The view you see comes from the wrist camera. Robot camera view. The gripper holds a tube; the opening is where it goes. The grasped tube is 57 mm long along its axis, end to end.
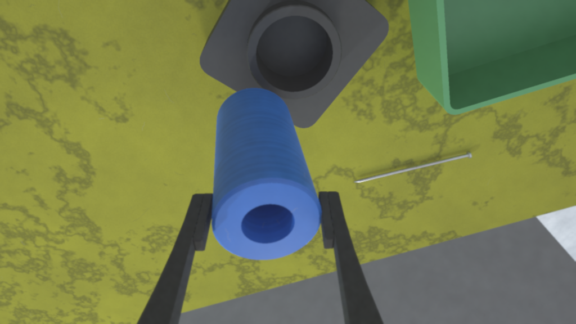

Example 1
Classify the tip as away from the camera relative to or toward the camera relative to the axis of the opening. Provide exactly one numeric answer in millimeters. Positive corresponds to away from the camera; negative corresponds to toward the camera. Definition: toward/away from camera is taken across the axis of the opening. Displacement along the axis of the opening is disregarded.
+21.9
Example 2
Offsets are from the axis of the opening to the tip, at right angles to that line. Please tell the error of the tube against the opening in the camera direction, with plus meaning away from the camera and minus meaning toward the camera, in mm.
+21.9 mm
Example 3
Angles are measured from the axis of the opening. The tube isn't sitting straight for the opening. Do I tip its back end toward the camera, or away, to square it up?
Away
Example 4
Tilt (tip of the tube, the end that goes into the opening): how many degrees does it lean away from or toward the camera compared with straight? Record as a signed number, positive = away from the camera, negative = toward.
1.5°
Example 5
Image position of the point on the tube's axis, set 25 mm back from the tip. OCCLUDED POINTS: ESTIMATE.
(258,157)
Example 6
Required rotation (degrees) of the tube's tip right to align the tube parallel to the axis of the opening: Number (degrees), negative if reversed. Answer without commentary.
+4.9
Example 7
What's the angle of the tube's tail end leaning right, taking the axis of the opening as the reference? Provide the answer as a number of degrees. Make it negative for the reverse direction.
+4.9
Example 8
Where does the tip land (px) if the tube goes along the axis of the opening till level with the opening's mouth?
(254,110)
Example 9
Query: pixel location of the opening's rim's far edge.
(295,91)
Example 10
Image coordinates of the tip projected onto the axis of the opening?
(296,66)
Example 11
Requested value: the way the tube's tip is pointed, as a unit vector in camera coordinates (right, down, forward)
[-0.14, -0.56, 0.82]
